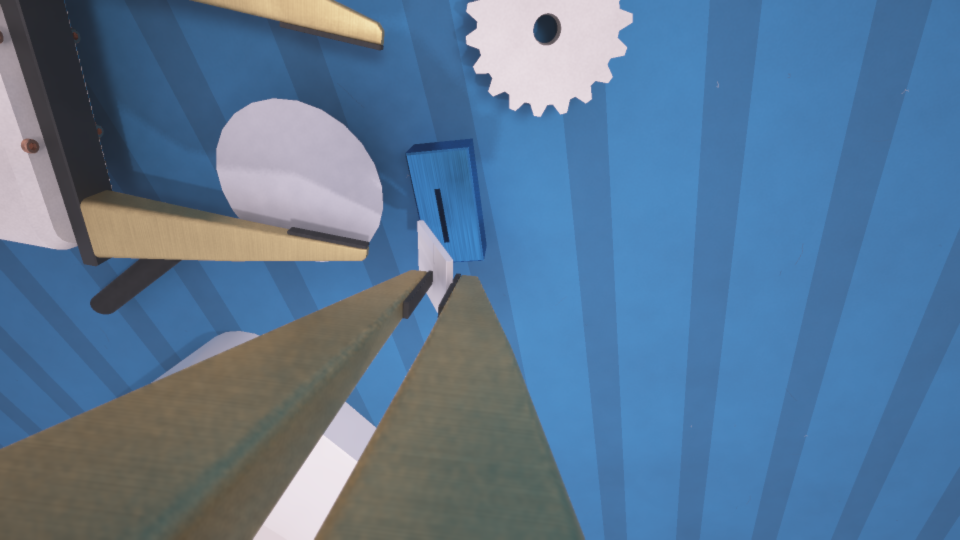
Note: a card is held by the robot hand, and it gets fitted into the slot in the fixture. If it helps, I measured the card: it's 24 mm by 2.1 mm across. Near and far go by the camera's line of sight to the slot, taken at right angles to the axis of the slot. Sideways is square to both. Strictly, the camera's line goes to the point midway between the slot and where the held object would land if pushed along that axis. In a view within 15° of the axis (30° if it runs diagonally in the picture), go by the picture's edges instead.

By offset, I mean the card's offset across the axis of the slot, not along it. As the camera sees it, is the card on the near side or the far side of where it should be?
the far side
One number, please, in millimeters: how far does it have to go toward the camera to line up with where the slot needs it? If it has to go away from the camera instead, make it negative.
+3.4 mm
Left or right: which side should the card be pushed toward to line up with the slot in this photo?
right
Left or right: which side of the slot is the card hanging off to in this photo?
left
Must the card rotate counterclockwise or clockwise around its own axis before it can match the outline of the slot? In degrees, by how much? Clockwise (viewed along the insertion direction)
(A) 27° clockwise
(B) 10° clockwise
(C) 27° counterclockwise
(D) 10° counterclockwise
D
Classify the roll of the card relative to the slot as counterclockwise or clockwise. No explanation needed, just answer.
Clockwise
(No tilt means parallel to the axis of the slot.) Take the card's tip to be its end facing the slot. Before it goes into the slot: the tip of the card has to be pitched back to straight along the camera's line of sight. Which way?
Toward the lens
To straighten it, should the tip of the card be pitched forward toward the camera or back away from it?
The tip should be pitched forward toward the camera.
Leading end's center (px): [420, 250]
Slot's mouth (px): [442, 216]
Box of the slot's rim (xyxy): [434, 188, 449, 242]
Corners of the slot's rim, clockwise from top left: [434, 189], [440, 188], [449, 242], [444, 242]
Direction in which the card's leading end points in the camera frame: [-0.40, -0.47, 0.79]
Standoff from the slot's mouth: 26.7 mm
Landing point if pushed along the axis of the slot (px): [435, 221]
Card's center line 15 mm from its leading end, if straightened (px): [410, 271]
